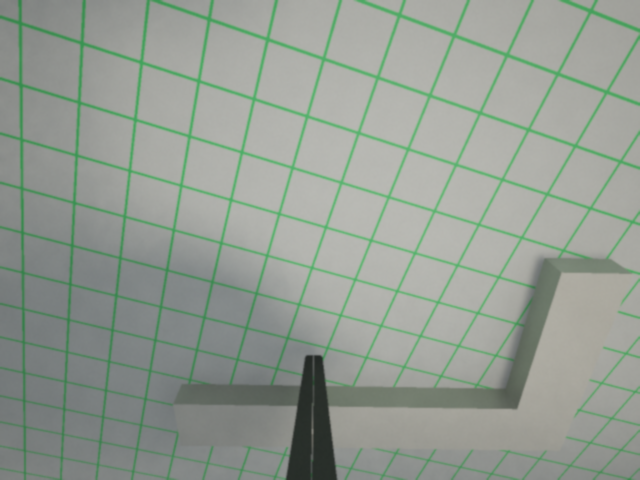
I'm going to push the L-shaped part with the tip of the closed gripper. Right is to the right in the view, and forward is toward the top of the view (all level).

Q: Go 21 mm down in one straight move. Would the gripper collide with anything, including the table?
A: Yes
